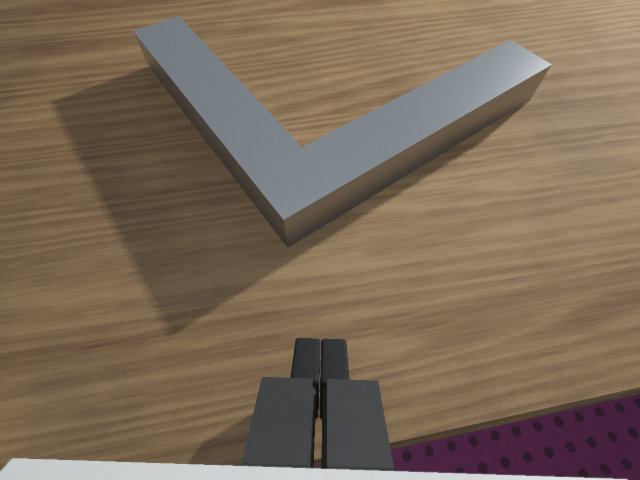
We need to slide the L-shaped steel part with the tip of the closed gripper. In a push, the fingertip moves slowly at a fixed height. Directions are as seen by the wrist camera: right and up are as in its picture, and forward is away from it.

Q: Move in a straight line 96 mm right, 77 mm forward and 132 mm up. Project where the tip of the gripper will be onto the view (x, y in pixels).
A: (492, 72)

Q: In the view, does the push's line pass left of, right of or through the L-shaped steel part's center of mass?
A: Right of it

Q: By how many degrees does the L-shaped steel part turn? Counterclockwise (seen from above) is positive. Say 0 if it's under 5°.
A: 12
